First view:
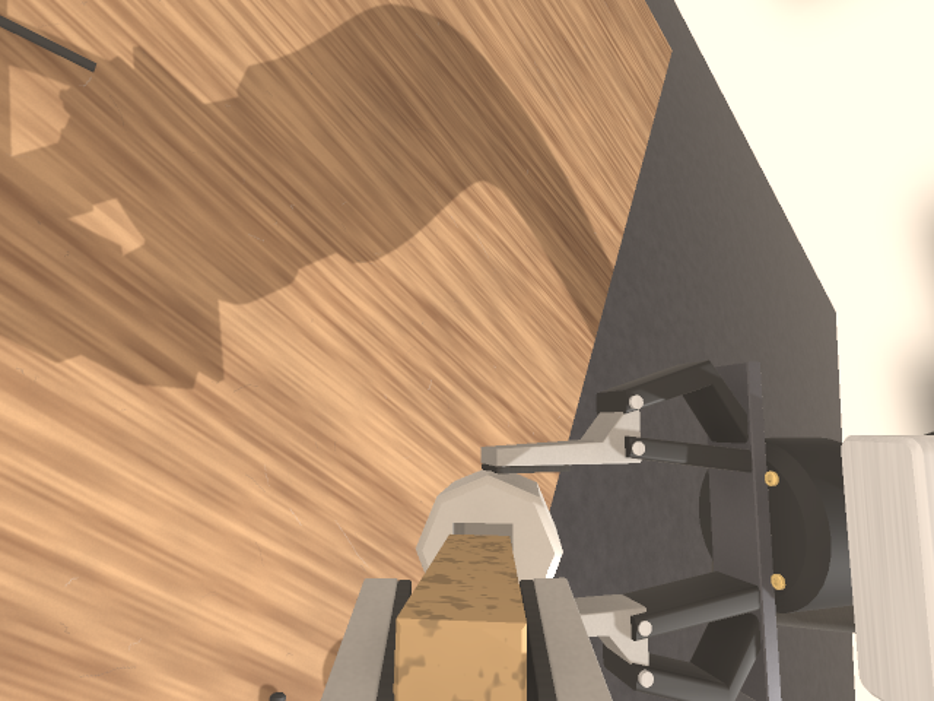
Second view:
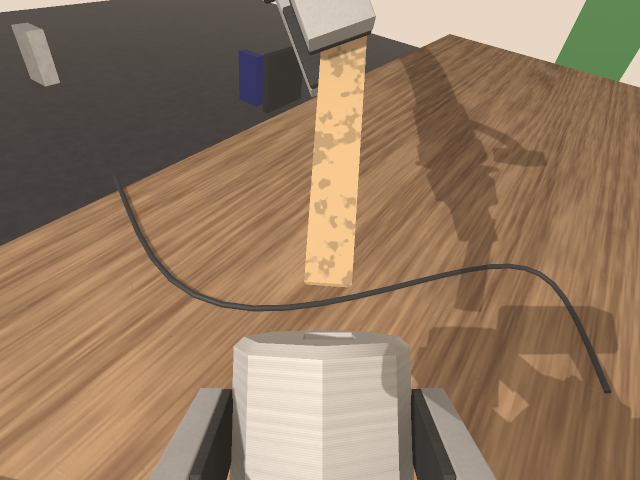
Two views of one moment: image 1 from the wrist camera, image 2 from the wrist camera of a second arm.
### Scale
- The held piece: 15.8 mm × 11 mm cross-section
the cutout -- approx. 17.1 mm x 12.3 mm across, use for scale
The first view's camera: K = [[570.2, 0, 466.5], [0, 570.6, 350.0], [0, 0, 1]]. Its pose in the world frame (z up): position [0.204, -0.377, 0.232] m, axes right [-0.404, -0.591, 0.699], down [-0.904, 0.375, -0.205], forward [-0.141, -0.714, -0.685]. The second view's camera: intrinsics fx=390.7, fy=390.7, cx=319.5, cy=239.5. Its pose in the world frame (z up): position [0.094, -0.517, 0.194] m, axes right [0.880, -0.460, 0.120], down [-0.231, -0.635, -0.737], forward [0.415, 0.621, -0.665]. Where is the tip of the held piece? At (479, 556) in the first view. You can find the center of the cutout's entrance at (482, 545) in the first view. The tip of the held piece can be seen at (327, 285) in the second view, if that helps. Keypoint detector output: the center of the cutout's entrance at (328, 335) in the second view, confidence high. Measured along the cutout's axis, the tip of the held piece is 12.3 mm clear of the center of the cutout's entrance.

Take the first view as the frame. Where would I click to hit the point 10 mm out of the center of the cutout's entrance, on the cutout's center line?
(479, 553)

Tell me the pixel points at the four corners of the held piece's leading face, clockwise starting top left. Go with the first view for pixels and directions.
(451, 536), (507, 538), (506, 577), (450, 575)

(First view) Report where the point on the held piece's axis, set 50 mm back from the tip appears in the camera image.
(471, 603)

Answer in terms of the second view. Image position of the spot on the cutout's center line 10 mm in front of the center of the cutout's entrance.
(328, 294)

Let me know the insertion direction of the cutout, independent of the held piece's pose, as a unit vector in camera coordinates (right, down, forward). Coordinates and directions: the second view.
[0.00, 0.99, -0.14]

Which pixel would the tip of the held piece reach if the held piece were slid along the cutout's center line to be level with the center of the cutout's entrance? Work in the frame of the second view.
(327, 335)

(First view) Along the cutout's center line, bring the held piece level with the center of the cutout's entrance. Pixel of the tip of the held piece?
(482, 546)

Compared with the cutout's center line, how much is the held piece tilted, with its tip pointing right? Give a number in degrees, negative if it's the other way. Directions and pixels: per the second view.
-4.0

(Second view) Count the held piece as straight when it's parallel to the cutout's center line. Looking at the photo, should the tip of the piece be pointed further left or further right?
It should be pointed further right.

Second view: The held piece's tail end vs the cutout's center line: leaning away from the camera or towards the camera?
Towards
